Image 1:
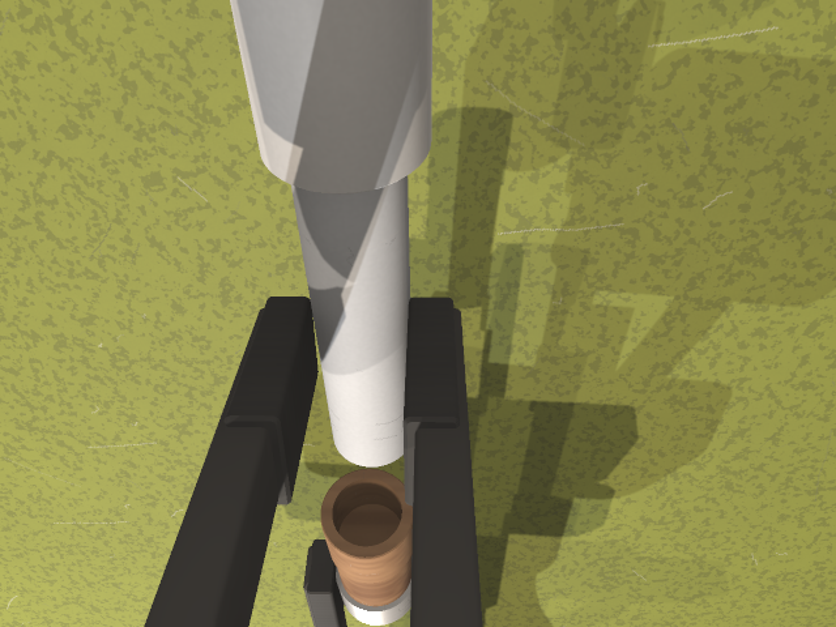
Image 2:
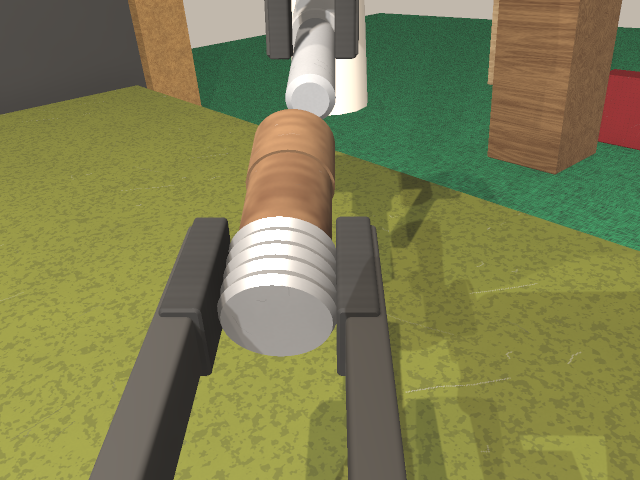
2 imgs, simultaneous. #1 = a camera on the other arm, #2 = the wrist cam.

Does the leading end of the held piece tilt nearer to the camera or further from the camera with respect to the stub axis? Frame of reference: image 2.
Nearer
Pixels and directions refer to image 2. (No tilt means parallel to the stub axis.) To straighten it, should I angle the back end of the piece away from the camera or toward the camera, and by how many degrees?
Toward the camera, 6.8 degrees
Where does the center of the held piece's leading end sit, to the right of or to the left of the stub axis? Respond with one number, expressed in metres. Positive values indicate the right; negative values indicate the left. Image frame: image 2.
-0.0032
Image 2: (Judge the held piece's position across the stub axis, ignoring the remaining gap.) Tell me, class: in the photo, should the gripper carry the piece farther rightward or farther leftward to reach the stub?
It should carry it farther rightward.
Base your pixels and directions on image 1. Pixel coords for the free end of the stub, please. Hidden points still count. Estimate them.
(373, 437)
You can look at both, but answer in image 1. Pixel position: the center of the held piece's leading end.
(367, 511)
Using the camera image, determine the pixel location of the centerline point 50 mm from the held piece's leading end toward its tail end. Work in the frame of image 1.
(377, 575)
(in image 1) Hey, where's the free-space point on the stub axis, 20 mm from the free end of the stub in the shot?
(378, 487)
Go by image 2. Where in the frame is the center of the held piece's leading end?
(294, 144)
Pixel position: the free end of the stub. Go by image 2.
(310, 101)
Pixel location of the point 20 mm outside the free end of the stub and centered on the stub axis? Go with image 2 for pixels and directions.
(307, 128)
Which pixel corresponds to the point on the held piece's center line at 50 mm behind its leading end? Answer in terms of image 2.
(280, 281)
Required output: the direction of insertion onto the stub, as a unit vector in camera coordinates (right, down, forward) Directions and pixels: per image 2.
[0.02, -0.59, 0.81]
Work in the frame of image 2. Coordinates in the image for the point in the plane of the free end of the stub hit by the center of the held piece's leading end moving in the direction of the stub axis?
(300, 100)
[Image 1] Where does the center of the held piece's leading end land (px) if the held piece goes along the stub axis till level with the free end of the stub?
(358, 438)
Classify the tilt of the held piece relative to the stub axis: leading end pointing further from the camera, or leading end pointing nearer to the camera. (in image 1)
Nearer
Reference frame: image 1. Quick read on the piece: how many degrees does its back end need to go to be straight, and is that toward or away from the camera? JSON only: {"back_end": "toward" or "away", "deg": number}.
{"back_end": "toward", "deg": 6.8}
